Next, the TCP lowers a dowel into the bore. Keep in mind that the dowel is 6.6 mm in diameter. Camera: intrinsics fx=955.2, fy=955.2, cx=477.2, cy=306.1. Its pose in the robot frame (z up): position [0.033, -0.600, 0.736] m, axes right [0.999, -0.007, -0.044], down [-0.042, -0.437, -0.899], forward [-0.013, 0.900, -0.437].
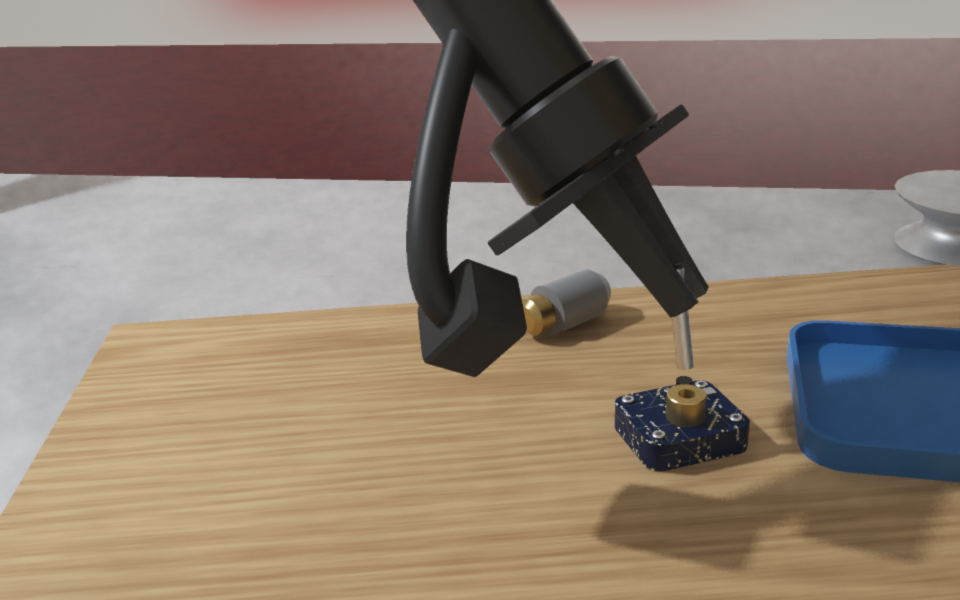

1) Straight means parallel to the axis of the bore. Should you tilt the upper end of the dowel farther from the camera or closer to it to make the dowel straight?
closer
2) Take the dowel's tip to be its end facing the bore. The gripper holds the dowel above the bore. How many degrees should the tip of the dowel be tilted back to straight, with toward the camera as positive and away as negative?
-6°
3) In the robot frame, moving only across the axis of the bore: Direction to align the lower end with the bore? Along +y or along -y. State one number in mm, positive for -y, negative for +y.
+0.7
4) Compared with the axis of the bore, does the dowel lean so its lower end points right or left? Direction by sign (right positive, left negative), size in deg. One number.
+8
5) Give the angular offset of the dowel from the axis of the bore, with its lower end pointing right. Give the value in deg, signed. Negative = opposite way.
+8
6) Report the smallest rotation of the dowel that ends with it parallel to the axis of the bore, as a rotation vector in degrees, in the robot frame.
[8, 7, 0]
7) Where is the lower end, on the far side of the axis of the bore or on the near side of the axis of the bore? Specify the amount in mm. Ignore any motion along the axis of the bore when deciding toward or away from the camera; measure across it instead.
0.5 mm to the far side
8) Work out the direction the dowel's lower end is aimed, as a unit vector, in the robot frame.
[0.12, -0.14, -0.98]
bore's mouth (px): (686, 393)
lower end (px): (685, 366)
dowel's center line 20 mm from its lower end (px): (680, 318)
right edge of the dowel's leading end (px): (693, 366)
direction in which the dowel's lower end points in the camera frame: [0.16, 0.94, 0.30]
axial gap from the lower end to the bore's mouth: 11.9 mm
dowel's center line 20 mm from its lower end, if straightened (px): (687, 321)
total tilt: 10 degrees
